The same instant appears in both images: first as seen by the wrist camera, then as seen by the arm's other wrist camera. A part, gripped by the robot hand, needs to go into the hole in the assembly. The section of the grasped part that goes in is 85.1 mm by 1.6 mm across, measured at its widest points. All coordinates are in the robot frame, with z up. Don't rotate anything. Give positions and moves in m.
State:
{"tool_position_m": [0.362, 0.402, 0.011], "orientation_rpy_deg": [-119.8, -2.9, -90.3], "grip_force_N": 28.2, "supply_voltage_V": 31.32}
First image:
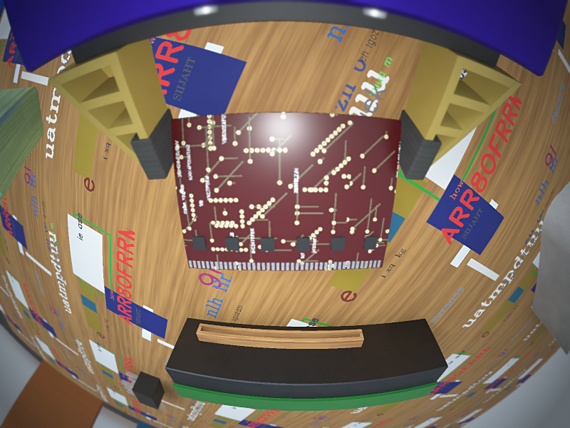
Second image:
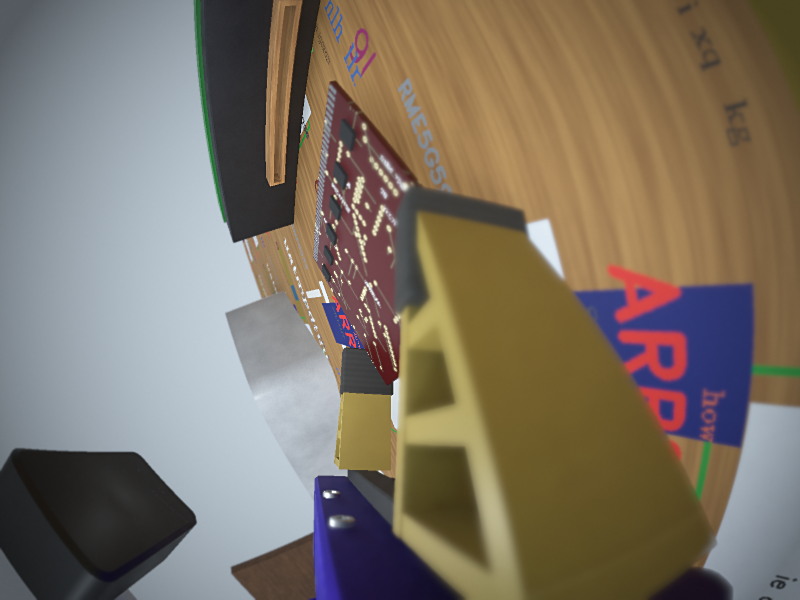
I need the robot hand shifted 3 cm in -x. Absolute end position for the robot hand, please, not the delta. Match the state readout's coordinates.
[0.332, 0.402, 0.011]
